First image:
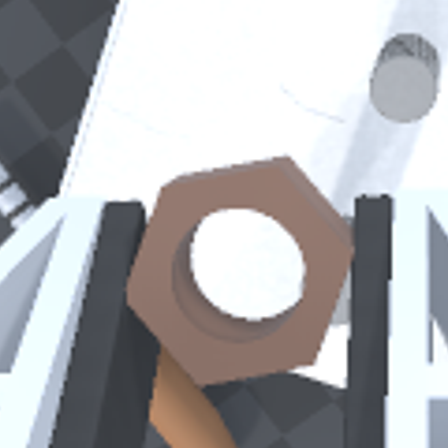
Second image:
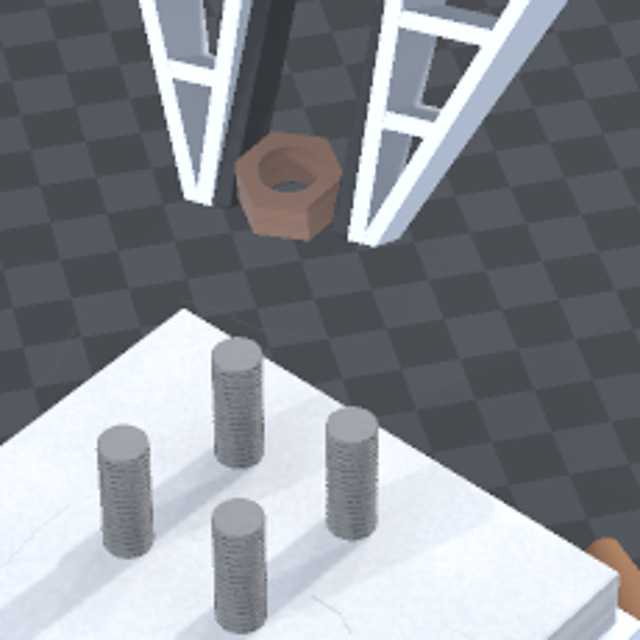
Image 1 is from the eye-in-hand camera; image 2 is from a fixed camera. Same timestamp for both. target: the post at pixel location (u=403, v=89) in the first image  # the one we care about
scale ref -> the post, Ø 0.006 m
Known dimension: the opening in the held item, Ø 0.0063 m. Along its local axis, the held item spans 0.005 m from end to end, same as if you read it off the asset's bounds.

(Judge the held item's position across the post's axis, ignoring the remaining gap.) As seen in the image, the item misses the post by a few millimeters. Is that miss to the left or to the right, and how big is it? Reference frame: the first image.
To the left, 6.3 mm
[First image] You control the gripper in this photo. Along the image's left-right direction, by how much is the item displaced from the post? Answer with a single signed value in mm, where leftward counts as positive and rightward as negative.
+6.3 mm
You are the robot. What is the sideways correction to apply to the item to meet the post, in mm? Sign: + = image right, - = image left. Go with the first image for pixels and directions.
+6.3 mm
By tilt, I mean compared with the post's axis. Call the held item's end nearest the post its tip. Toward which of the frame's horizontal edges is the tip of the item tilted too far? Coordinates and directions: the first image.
Toward the bottom edge
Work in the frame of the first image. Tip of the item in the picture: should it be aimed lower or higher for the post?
higher
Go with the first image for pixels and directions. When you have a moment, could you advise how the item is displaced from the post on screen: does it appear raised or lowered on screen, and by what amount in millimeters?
Lowered, 1.2 mm
